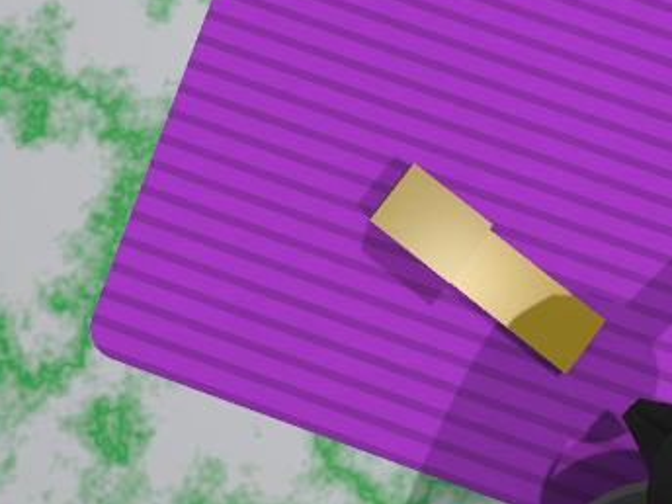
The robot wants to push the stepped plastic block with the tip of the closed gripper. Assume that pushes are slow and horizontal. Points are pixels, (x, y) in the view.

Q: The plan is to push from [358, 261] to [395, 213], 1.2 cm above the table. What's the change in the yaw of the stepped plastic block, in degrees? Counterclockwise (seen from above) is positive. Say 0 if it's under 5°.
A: -17

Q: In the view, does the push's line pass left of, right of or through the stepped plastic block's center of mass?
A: Left of it

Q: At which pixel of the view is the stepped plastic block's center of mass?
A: [457, 245]

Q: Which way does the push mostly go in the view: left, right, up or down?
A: up
